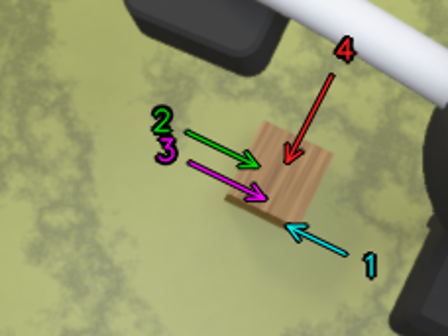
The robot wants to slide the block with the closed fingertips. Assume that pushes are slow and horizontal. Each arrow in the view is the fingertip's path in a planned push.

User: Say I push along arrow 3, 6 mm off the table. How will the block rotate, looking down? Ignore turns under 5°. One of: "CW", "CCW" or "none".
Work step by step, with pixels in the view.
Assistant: The push goes from (189, 162) to (264, 198).
In the view, it goes mostly right.
The center of mass is at (278, 177).
The push's line passes below the center of mass.
Pushing right, below the center of mass, turns it counterclockwise.
Answer: CCW
